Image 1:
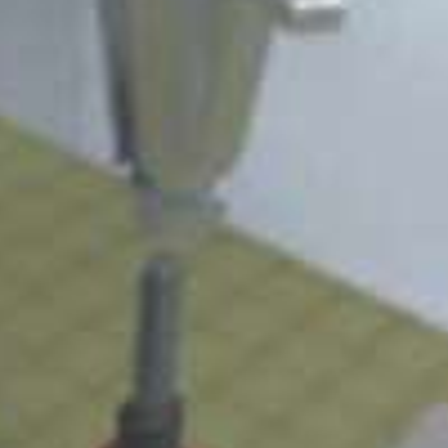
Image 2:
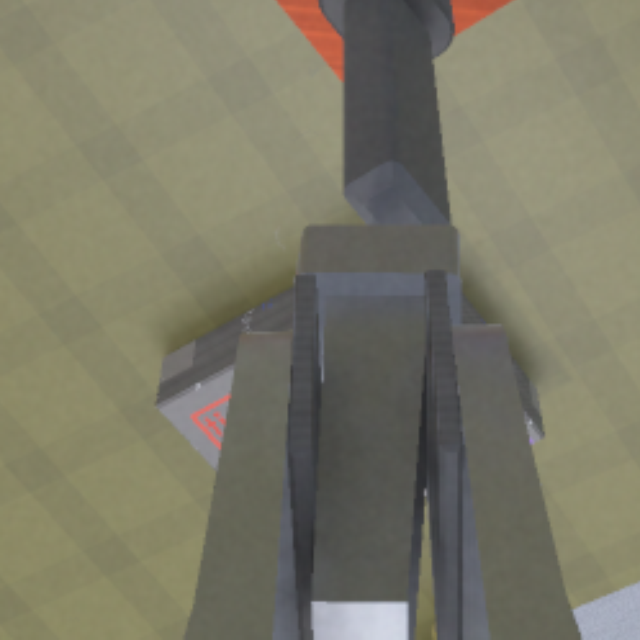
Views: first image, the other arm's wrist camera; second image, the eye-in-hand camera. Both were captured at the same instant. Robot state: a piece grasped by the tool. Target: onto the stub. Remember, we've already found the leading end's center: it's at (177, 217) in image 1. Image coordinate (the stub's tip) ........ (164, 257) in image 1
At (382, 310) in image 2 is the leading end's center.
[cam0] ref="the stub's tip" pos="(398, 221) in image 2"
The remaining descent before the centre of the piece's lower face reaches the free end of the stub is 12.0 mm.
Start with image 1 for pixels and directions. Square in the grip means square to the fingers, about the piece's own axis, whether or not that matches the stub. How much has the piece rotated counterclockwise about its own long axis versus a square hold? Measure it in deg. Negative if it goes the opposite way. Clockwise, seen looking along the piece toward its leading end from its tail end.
0
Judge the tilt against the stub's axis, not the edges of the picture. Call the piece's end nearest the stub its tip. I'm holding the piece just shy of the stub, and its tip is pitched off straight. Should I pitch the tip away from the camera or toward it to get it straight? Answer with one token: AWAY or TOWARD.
TOWARD
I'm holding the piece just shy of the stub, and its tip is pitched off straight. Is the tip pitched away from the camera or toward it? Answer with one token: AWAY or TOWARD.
AWAY
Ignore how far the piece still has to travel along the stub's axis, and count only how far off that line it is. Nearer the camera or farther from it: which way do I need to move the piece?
Farther from it.
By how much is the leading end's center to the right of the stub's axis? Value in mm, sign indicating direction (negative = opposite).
2
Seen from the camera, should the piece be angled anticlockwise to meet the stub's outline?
Yes
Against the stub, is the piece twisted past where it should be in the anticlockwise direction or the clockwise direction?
clockwise
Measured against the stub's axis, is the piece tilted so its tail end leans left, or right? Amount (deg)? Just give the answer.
3 deg left
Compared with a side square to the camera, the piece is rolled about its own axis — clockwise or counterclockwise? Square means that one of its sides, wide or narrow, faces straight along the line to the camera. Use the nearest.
Counterclockwise
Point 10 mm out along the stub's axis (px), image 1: (167, 221)
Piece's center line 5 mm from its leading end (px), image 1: (177, 199)
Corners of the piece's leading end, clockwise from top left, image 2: (301, 222), (459, 222), (459, 394), (309, 393)
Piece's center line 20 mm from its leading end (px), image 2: (373, 451)
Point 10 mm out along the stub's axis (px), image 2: (402, 283)
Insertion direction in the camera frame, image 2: [-0.03, -0.45, 0.89]
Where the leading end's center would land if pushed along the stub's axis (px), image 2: (379, 234)
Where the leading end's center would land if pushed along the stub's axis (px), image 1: (173, 261)
